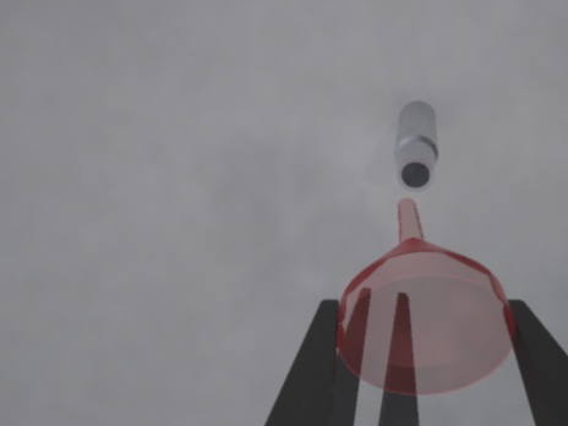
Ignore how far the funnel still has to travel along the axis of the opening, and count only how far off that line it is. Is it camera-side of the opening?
No.
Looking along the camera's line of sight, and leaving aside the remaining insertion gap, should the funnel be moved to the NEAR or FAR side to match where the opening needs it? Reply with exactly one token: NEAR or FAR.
NEAR
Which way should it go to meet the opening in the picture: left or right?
Right
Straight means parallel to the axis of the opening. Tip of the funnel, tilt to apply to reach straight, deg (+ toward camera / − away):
-4°
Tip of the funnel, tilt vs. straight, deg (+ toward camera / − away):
4°
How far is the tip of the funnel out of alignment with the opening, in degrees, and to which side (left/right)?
7 degrees, left
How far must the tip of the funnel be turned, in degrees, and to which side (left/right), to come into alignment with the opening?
7 degrees, right
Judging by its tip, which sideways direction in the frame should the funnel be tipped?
Right
